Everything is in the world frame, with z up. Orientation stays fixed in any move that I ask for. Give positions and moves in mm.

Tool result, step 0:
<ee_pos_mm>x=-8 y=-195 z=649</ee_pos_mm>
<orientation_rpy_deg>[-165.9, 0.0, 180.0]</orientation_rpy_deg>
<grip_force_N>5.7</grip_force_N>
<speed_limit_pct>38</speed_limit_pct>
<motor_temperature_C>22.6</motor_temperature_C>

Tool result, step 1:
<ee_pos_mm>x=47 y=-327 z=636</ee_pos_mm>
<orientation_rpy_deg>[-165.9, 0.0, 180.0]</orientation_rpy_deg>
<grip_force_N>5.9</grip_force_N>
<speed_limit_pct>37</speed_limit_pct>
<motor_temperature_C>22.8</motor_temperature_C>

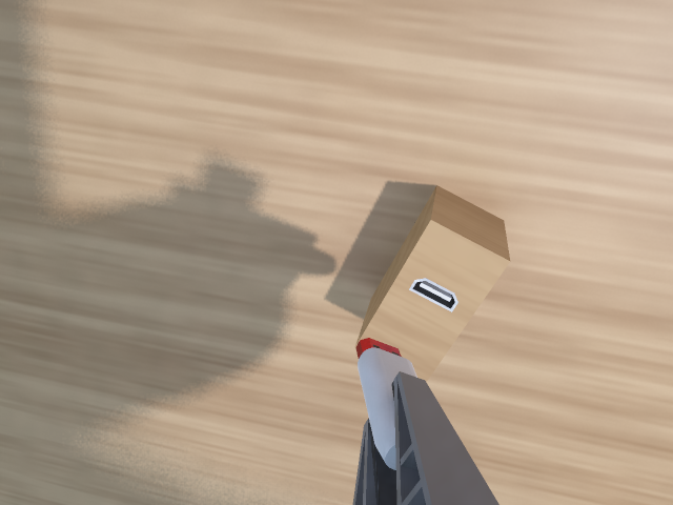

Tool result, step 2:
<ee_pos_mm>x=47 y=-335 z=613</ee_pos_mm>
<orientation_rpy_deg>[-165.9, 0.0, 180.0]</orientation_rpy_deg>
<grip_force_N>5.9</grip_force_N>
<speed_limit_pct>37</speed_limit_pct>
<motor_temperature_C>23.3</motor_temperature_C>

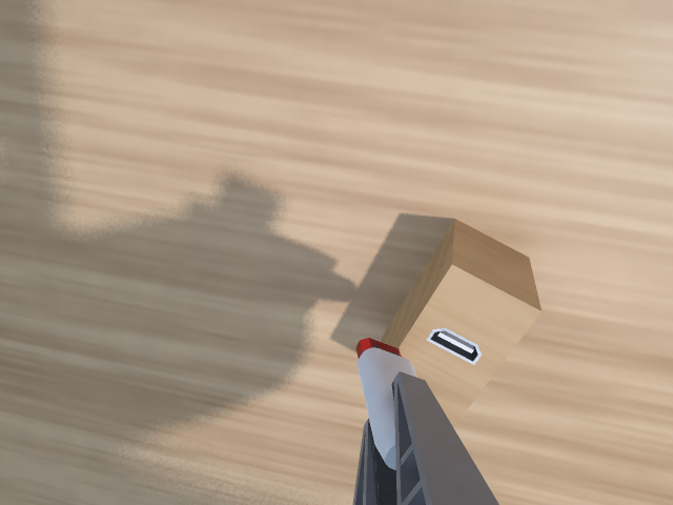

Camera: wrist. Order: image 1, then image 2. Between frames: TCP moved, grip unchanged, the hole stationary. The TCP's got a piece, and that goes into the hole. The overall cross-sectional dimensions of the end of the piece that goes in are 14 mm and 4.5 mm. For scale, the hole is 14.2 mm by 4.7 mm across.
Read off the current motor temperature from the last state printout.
23.3 C
